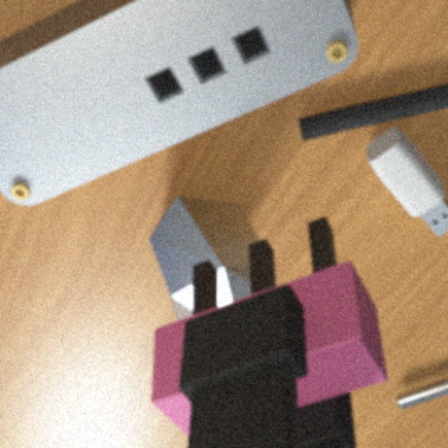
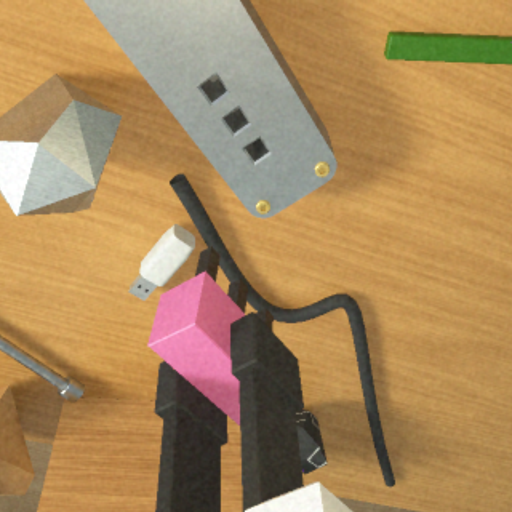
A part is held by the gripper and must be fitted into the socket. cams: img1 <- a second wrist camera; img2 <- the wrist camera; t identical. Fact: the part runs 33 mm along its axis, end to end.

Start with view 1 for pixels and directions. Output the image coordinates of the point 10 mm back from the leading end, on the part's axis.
[263, 286]

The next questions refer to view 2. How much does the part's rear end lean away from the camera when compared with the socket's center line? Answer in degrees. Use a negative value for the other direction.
3

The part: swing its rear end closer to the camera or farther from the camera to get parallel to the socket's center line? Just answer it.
closer

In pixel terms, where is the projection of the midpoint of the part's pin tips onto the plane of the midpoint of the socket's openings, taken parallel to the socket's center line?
[234, 161]

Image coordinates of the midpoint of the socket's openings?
[236, 121]

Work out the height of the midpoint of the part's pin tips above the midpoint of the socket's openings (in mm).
68 mm

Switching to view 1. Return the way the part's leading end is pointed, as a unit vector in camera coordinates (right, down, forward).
[-0.06, -0.81, 0.58]

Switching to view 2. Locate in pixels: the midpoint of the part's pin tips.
[238, 285]

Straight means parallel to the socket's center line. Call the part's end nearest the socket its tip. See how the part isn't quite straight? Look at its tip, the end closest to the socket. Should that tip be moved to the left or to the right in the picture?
Left

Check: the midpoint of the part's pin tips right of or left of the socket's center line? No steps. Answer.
left

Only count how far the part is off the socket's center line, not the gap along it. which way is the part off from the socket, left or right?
left

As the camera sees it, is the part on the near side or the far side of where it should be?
the far side

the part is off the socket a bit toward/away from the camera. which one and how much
away, 13 mm

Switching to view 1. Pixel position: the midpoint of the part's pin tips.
[261, 247]

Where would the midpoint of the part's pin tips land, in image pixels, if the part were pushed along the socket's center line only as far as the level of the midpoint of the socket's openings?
[261, 78]

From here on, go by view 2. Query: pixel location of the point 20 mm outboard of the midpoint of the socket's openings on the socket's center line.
[237, 150]

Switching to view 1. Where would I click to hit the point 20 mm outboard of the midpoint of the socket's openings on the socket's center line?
[203, 106]

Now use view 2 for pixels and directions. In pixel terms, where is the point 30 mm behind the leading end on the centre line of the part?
[226, 373]

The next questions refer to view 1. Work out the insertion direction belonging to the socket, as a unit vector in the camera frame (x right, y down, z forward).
[-0.02, -0.74, 0.68]

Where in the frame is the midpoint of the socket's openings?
[207, 65]

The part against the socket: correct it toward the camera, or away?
toward the camera
